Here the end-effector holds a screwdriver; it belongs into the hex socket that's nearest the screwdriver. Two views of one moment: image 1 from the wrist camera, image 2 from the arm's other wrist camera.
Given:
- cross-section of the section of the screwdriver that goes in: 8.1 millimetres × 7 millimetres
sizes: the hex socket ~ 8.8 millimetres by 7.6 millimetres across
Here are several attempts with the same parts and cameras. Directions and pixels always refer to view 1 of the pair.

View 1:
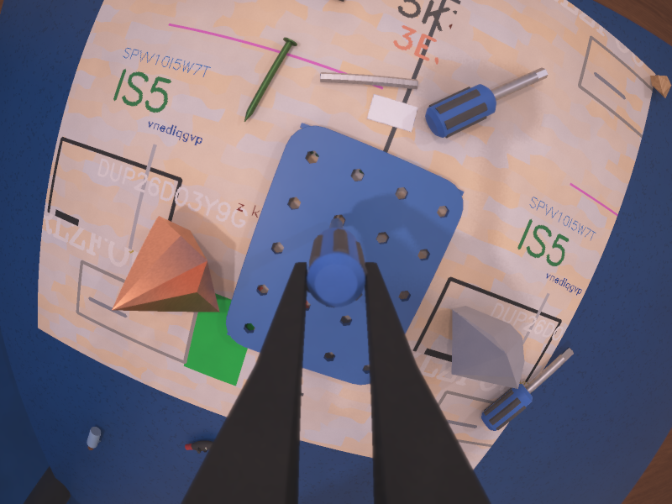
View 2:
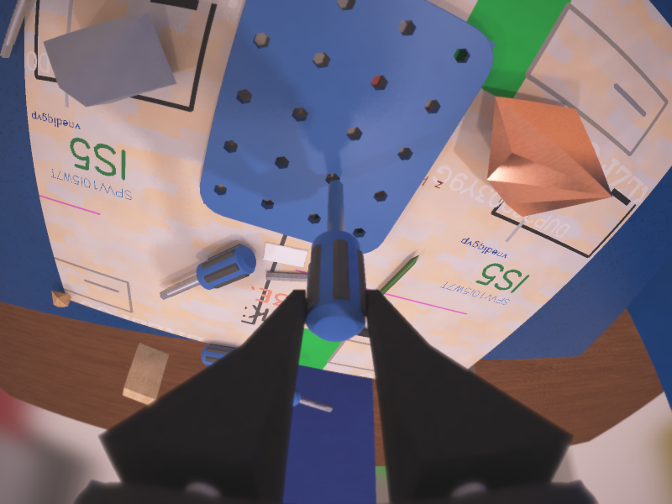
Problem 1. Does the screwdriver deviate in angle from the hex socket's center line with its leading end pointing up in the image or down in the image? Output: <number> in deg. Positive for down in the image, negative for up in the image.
-3
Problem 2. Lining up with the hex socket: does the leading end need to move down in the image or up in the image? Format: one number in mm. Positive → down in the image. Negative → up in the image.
-1
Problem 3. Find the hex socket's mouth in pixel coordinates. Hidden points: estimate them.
(338, 220)
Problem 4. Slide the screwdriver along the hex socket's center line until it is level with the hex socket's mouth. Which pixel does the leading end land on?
(336, 221)
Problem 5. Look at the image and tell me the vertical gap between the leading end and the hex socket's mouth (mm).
7 mm

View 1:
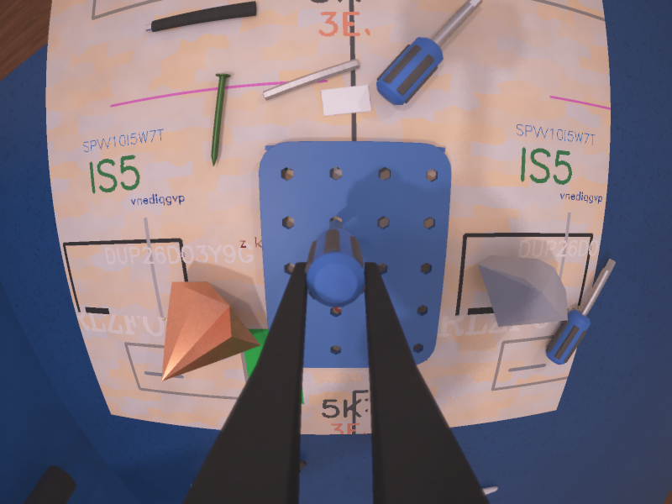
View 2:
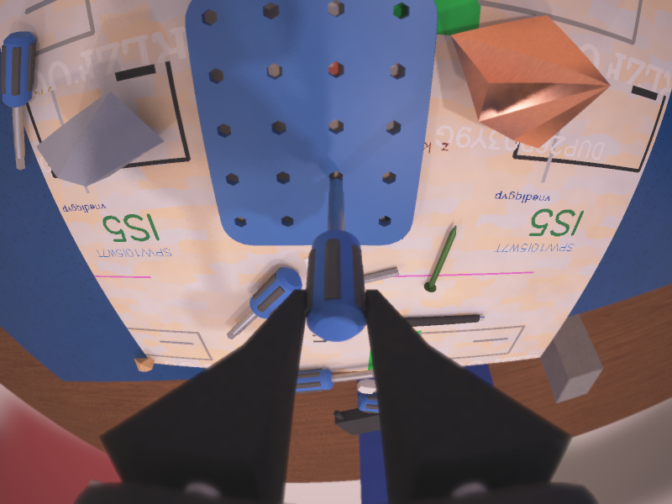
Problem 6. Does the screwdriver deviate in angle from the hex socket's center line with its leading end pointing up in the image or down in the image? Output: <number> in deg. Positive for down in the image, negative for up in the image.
0
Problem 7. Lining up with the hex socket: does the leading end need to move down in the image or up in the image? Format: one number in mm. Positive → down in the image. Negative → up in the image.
0
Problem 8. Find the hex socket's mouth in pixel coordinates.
(335, 222)
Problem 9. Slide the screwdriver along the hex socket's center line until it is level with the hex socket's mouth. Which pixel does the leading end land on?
(335, 222)
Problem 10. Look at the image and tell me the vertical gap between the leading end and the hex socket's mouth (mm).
7 mm

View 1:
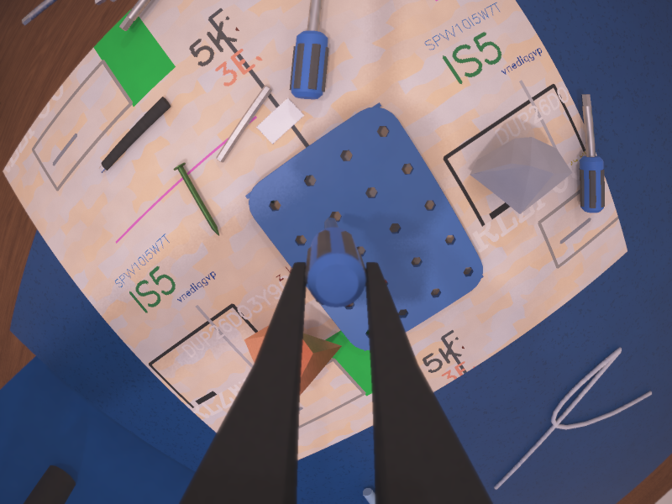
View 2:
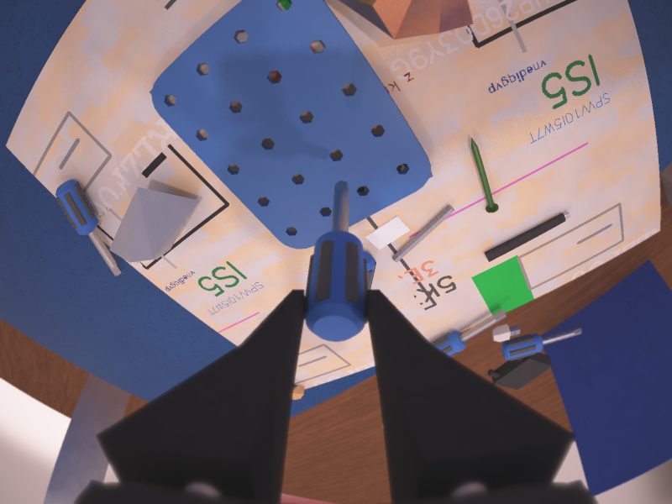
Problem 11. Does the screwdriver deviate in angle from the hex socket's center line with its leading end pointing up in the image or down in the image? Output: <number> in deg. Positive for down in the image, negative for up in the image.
0
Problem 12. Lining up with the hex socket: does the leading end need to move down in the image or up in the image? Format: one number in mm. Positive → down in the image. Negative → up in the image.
3
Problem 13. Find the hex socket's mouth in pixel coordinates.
(335, 216)
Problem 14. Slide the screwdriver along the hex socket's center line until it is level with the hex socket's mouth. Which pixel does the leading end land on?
(330, 212)
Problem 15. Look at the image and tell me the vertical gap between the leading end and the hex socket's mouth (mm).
32 mm

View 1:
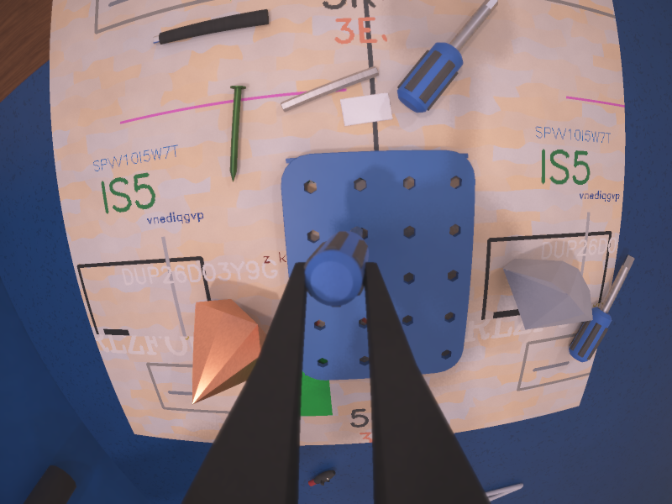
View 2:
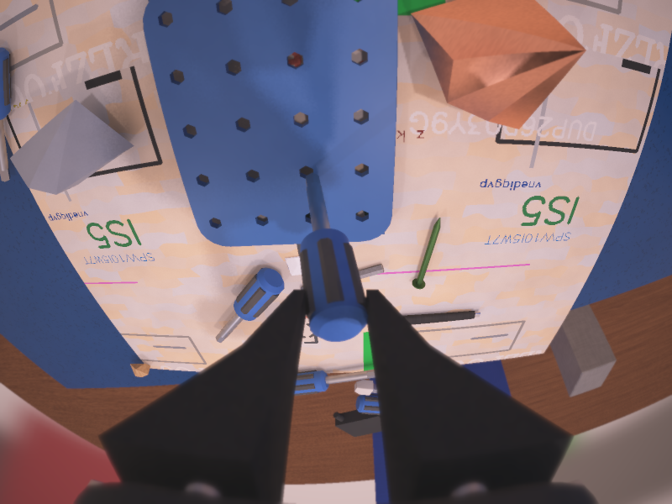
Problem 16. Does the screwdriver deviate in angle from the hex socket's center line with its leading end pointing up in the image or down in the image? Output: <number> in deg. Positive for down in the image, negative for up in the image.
3
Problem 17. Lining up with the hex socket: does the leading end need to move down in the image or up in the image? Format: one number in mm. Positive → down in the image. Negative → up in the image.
2
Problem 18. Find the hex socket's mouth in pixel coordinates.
(361, 234)
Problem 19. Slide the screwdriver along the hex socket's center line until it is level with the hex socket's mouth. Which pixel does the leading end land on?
(356, 231)
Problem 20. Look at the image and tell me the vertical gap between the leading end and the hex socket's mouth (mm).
3 mm

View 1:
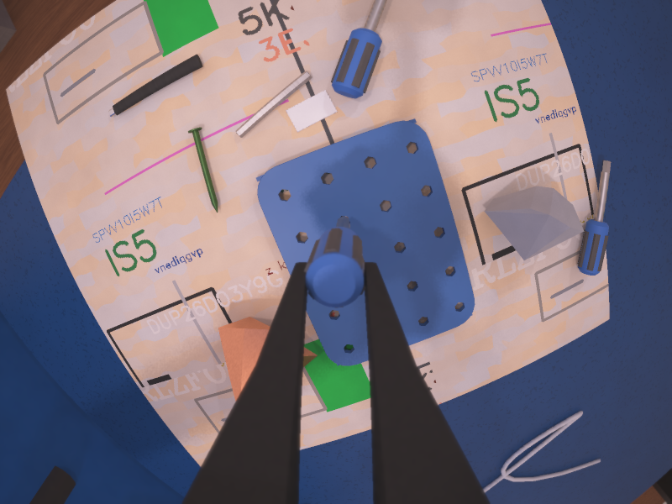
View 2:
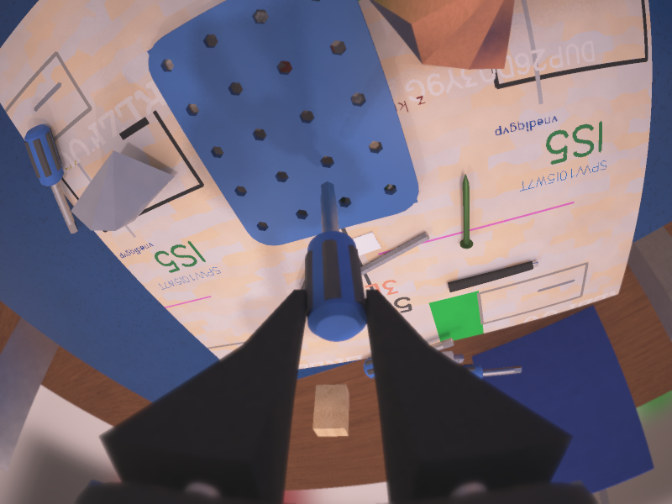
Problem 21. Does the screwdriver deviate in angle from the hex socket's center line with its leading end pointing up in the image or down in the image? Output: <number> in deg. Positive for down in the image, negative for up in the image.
-2
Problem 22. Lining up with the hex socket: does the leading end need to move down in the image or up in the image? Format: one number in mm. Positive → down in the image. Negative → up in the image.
4
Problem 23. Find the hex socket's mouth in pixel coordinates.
(343, 221)
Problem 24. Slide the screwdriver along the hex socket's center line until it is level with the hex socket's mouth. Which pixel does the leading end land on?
(341, 215)
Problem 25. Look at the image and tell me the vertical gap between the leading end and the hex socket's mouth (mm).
22 mm

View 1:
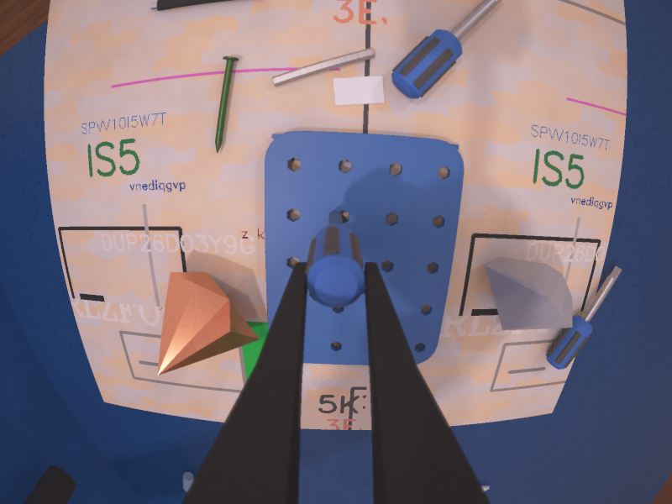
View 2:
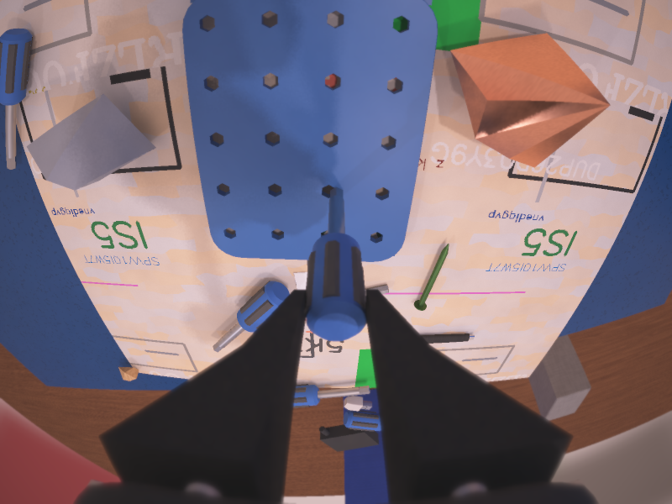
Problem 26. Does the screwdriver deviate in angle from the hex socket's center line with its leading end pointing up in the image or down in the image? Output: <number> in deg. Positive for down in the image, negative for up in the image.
-2
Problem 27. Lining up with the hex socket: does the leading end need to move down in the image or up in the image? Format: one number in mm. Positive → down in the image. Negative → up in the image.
1
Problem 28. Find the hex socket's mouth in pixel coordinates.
(342, 217)
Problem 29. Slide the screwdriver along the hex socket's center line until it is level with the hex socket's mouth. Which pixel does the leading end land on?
(335, 215)
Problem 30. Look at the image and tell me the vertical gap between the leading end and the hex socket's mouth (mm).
0 mm
